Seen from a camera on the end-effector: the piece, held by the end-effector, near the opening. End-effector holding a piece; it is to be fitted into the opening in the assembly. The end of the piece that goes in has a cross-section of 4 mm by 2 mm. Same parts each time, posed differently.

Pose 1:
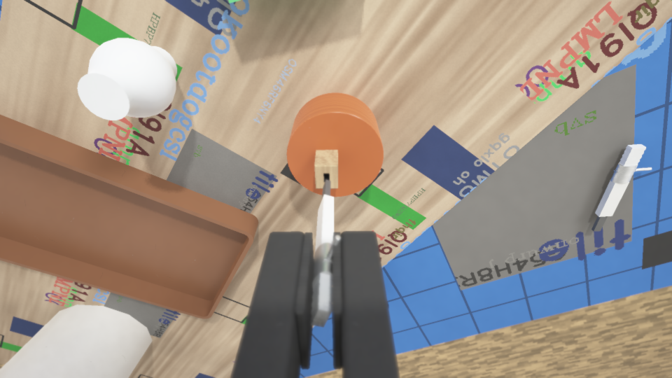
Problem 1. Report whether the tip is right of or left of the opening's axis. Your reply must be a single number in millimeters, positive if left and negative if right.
-0.2
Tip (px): [326, 184]
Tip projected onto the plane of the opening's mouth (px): [327, 170]

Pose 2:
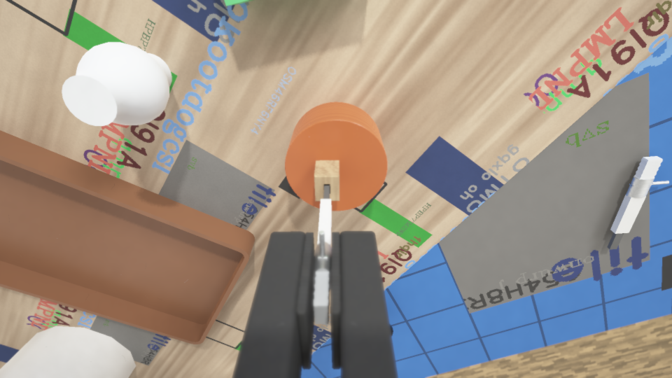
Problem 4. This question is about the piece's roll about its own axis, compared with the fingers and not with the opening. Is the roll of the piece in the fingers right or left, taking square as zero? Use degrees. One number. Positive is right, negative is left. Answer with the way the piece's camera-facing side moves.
0
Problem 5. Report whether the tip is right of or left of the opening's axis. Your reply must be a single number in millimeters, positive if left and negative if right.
0.0
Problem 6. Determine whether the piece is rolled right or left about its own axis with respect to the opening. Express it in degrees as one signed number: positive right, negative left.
0
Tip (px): [327, 189]
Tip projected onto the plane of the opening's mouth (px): [327, 189]

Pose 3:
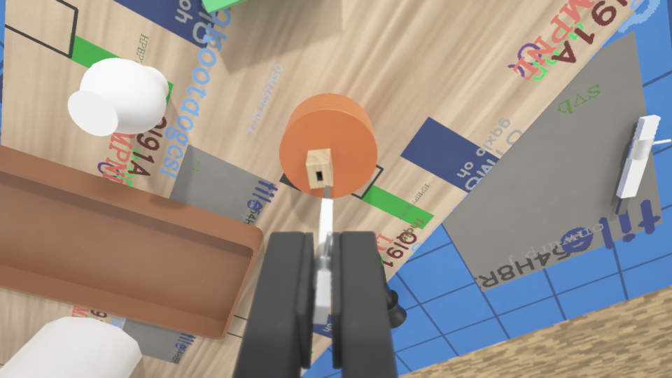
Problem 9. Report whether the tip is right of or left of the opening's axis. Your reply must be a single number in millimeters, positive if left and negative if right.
-3.3
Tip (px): [327, 189]
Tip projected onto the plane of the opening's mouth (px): [327, 179]
